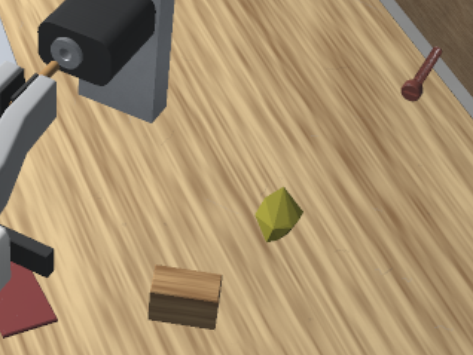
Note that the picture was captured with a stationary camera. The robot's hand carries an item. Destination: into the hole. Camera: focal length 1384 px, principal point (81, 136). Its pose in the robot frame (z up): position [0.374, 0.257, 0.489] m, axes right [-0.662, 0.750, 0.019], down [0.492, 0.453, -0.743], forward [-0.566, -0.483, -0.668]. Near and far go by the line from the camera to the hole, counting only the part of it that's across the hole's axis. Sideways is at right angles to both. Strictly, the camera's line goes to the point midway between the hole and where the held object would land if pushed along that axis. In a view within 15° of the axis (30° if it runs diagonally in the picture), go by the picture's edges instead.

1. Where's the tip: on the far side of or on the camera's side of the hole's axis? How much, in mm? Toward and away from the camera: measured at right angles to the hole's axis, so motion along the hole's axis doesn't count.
0.6 mm to the far side
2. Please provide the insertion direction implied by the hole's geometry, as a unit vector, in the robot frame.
[-0.98, -0.18, 0.00]
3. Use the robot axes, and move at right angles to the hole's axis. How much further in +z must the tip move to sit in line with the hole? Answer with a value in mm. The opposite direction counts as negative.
0.6
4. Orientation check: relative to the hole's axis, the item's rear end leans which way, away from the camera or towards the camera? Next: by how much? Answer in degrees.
2° towards
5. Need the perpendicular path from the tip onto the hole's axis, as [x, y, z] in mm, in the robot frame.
[0.0, 0.1, 0.6]
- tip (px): (55, 65)
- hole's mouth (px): (65, 54)
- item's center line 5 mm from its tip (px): (49, 70)
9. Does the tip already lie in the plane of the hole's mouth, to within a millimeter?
no
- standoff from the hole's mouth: 9.0 mm
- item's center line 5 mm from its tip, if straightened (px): (49, 70)
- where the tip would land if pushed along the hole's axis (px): (64, 55)
